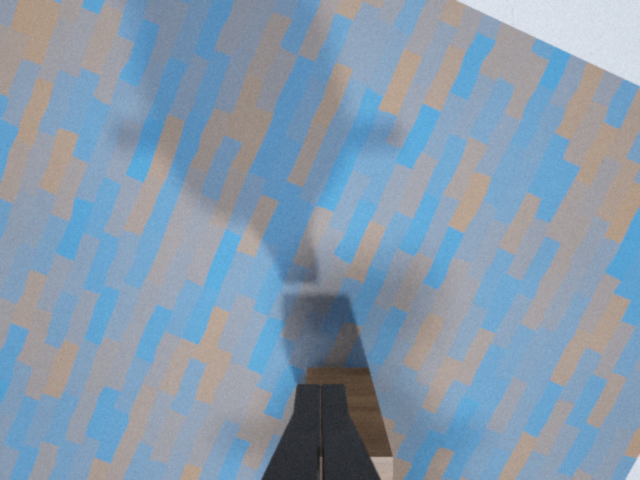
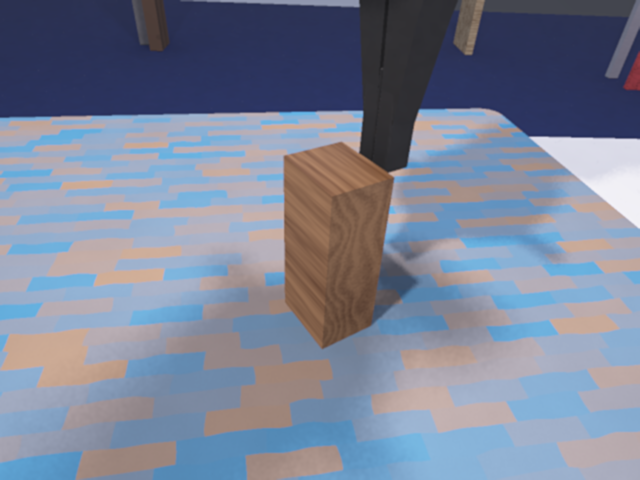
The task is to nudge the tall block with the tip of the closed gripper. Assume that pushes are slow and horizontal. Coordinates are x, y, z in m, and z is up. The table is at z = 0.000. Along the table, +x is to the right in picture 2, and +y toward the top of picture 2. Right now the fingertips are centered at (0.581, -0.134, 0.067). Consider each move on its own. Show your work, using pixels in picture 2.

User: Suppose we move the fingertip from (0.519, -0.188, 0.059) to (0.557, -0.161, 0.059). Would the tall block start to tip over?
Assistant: Center of mass: (331, 249)
Path: (208, 251) to (323, 210)
The push is 0.059 m up, and the edge of the base is 0.013 m past the center of mass.
Tipping takes table friction over about 0.2, and most tables have more.
Answer: Yes.

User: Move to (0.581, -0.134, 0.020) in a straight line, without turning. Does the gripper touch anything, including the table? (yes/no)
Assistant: Path of the gripper's tip: (382, 161) to (370, 249)
Height above the table: 0.067 m to 0.020 m
Nothing is in the way.
Answer: no
